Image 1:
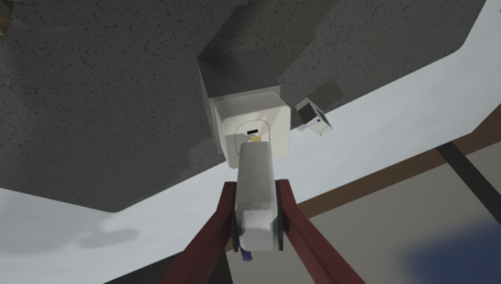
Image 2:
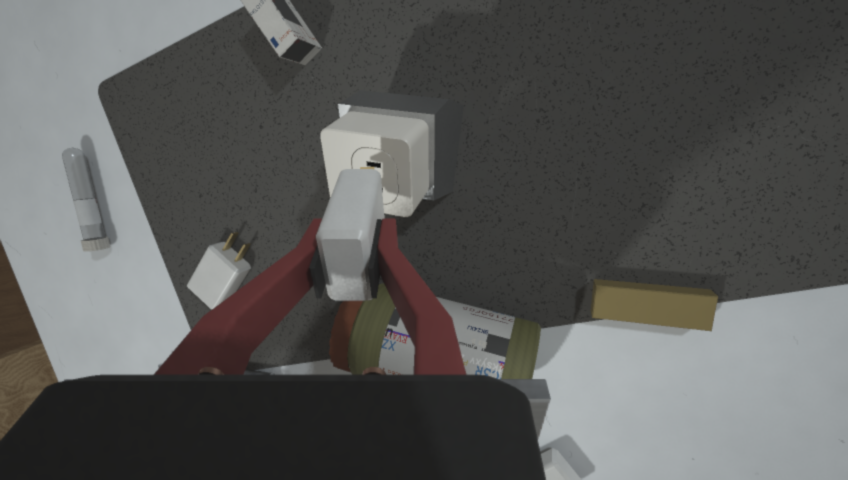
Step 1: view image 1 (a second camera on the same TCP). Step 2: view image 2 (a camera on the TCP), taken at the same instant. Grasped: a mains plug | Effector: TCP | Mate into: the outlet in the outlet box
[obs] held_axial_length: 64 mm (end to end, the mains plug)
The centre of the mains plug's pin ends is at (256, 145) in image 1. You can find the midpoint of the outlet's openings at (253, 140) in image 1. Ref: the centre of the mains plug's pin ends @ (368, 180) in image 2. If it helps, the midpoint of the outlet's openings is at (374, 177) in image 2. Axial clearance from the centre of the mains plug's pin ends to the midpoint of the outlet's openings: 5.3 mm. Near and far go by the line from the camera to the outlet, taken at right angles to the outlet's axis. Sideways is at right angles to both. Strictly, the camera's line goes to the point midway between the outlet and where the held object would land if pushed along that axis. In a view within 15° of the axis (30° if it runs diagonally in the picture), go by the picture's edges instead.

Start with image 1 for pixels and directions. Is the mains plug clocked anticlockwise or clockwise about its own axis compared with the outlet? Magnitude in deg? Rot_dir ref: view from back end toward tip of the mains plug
0.0 deg
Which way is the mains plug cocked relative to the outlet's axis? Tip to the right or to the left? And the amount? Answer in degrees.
right, 16.3 deg
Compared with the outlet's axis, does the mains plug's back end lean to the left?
yes
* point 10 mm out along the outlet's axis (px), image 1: (258, 148)
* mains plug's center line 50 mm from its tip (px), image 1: (257, 205)
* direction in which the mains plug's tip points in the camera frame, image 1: [0.00, -0.57, 0.82]
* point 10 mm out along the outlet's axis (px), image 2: (365, 186)
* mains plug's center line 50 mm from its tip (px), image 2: (352, 245)
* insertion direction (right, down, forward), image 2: [0.31, -0.56, 0.77]
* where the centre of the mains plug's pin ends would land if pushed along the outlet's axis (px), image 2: (373, 175)
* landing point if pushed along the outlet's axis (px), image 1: (254, 140)
